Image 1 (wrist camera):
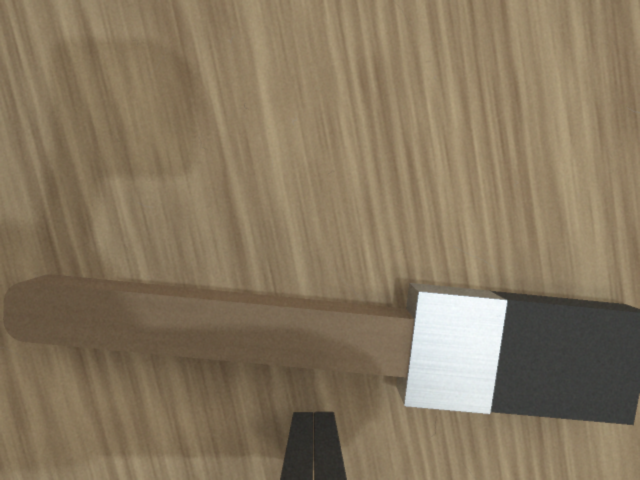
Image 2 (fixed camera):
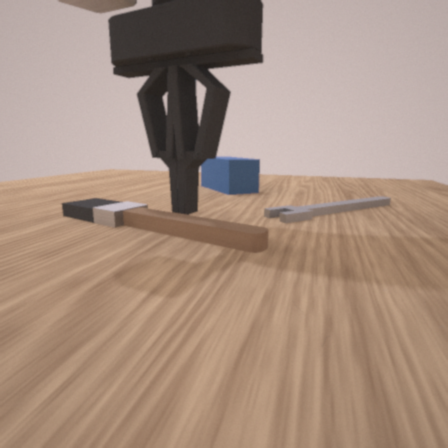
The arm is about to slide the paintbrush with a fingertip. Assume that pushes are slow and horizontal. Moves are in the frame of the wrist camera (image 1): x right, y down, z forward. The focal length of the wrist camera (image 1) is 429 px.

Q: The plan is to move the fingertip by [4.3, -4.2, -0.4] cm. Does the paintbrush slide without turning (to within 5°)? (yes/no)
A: no

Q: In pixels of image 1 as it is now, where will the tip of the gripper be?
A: [452, 314]

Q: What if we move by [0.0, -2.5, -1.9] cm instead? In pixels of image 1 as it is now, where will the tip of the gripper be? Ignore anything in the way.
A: [312, 383]
